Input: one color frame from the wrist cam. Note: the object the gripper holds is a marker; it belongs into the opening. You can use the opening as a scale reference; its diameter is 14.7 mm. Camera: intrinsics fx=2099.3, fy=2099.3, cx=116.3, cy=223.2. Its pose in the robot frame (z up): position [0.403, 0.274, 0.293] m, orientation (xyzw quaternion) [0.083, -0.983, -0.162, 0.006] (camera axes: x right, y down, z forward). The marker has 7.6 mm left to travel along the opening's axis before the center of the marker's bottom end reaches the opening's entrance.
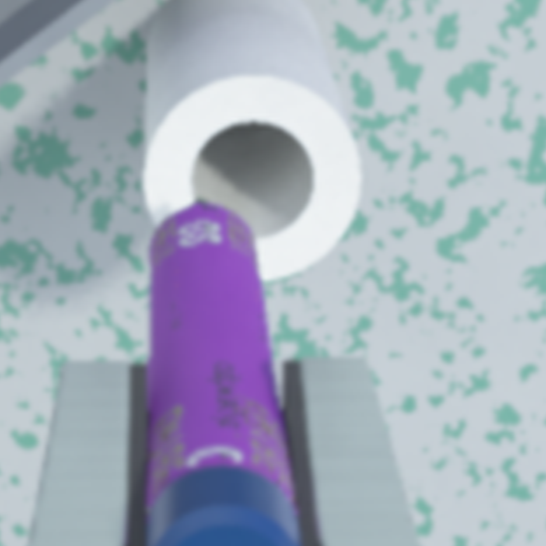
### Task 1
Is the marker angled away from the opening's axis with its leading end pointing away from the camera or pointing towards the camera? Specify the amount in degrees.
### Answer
0.0 deg

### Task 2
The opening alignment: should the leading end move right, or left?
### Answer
right

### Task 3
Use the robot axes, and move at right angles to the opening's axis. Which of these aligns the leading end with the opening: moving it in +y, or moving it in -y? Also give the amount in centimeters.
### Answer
-y, 0.12 cm

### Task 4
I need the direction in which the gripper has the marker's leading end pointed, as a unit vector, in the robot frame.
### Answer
[0.00, 0.00, -1.00]

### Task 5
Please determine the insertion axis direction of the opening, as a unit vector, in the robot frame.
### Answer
[0.00, 0.00, -1.00]

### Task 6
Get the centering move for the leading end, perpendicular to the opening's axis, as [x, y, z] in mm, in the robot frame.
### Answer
[-6.2, -1.2, 0.0]

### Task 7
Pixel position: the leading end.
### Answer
(199, 201)

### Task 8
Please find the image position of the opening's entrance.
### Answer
(252, 180)

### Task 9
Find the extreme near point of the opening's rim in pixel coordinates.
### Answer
(246, 120)

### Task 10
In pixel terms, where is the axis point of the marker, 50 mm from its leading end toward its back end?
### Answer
(211, 374)

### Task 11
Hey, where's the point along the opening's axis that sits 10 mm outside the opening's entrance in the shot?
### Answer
(256, 207)

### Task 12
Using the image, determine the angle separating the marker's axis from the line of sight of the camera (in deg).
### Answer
18.1 deg

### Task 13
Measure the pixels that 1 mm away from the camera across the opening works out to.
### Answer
8.2

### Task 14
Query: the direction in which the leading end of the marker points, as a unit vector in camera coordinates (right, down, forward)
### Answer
[0.02, -0.32, 0.95]

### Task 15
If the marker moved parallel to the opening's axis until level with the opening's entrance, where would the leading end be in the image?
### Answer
(198, 181)

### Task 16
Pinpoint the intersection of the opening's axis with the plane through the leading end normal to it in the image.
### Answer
(255, 200)
